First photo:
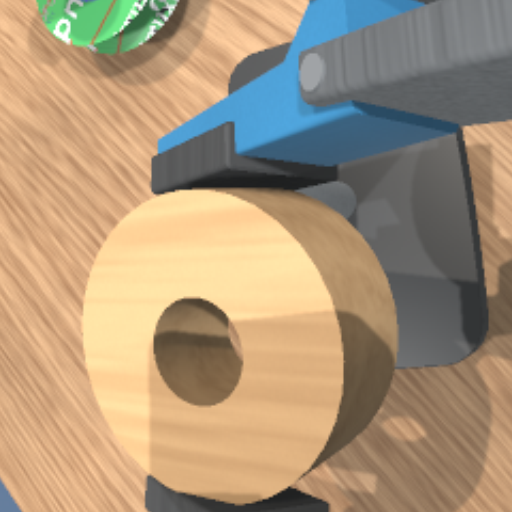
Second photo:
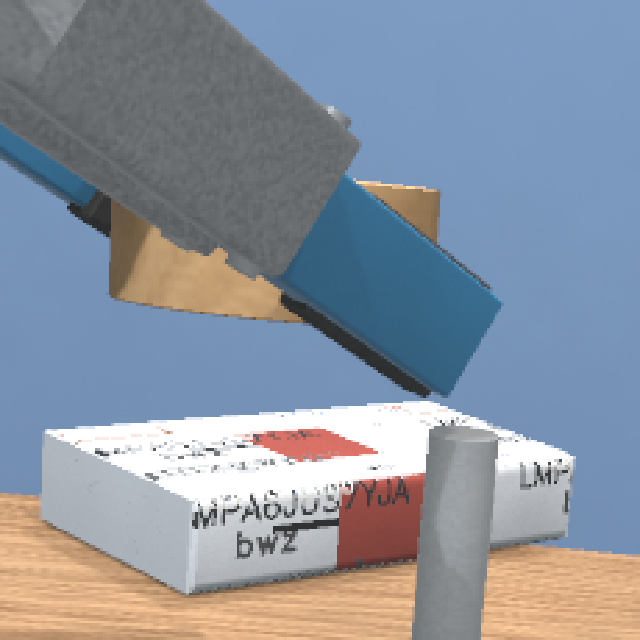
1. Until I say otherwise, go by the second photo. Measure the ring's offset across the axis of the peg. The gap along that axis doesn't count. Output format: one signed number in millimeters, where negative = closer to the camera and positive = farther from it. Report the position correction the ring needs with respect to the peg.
-12.4
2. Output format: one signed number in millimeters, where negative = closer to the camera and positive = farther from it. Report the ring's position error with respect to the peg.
12.4
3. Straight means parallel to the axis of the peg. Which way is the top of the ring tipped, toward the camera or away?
away
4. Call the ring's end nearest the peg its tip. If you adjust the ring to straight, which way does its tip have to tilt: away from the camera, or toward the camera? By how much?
Away from the camera, 6 degrees
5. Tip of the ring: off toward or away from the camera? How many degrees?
Toward, 6°
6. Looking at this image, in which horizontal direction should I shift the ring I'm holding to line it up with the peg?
To the right.
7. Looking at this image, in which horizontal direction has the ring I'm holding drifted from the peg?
To the left.
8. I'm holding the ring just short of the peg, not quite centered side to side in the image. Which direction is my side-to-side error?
Leftward.
